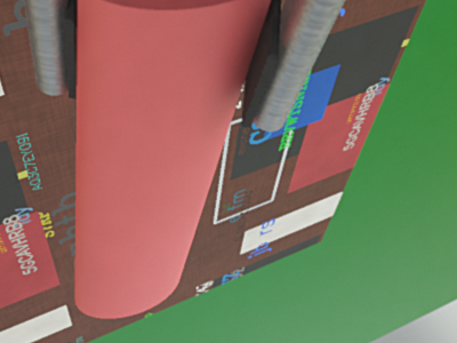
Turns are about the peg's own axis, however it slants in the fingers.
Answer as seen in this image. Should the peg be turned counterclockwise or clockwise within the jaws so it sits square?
Clockwise
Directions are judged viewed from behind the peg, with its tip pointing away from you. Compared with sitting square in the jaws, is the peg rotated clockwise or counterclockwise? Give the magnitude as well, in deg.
31.5° counterclockwise
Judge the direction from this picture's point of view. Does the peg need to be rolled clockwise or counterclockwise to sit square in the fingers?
Clockwise
